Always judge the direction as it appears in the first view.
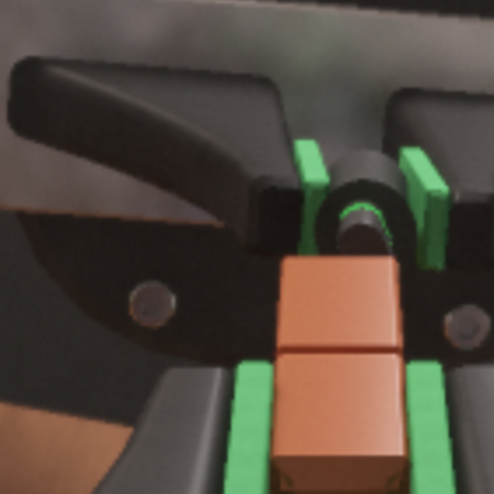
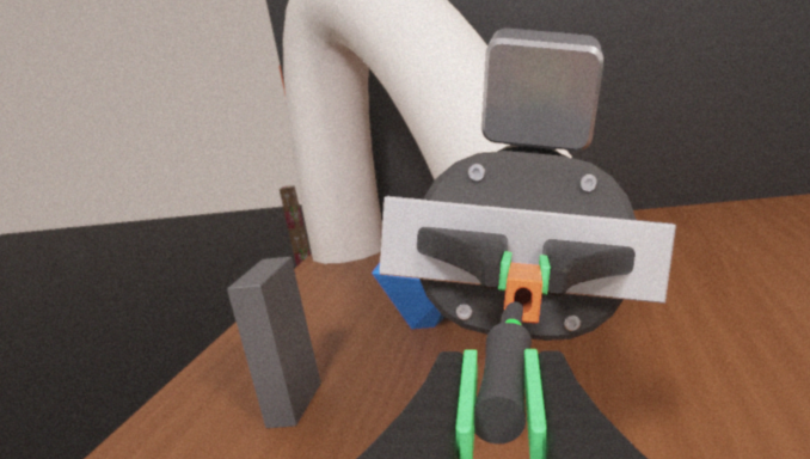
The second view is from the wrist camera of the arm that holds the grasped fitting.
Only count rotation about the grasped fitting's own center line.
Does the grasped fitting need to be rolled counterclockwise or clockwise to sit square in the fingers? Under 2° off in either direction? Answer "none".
Clockwise
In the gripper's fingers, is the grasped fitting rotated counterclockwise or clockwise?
Counterclockwise
